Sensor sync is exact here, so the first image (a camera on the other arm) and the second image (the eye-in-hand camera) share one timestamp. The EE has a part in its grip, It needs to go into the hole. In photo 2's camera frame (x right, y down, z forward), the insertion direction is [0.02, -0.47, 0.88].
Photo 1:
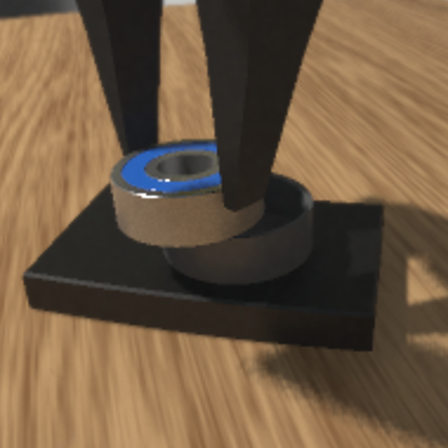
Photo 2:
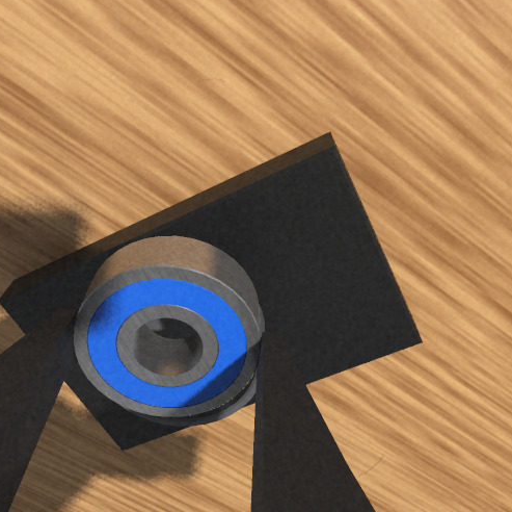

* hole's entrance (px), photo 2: (177, 361)
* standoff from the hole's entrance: 3.9 mm
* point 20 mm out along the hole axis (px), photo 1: (233, 139)
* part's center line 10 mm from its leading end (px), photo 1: (187, 178)
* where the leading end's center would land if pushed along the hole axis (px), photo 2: (176, 303)
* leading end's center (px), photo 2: (174, 312)
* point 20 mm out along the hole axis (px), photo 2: (165, 415)
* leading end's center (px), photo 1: (190, 210)
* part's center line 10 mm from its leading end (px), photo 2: (169, 336)

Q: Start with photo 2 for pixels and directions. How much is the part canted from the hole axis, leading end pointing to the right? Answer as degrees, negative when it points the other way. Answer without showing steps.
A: -2

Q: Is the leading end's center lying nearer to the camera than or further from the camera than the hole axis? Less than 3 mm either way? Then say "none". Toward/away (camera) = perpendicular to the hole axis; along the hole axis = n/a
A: nearer
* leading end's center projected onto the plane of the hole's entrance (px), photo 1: (191, 222)
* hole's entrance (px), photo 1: (235, 200)
